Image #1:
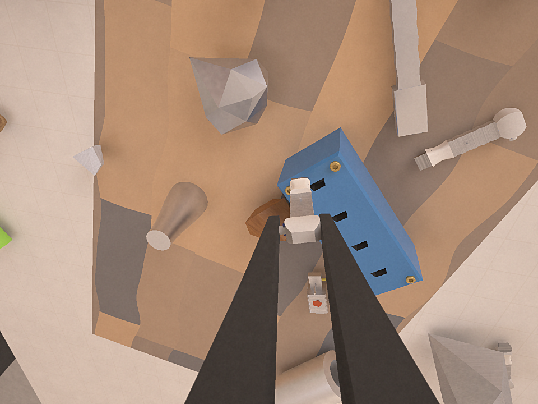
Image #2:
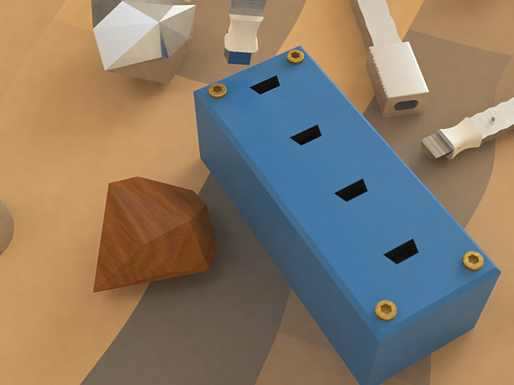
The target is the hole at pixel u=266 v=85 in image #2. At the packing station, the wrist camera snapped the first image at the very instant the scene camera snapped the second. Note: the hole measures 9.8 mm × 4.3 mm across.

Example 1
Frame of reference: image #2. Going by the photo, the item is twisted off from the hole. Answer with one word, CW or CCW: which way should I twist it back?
CCW
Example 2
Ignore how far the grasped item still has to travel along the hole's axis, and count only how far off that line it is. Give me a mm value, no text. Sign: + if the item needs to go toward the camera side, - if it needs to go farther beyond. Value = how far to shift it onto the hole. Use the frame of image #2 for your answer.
6
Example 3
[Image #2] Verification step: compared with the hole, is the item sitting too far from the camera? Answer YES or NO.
YES
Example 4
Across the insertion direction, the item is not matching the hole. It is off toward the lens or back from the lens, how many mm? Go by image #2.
Back from the lens, 6 mm.
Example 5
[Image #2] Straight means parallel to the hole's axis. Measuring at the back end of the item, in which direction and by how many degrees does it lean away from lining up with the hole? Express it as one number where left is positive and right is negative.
-8°
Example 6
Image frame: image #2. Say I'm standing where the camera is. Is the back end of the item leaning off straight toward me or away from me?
Away
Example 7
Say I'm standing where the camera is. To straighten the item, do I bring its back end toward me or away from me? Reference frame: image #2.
Toward
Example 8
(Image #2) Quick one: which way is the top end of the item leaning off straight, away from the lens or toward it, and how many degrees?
Away from the lens, 5°
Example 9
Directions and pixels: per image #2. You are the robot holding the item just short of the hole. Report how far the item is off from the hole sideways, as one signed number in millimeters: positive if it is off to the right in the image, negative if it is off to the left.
-8 mm
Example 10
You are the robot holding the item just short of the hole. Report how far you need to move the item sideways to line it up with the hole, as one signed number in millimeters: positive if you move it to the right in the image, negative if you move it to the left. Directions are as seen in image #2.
+8 mm
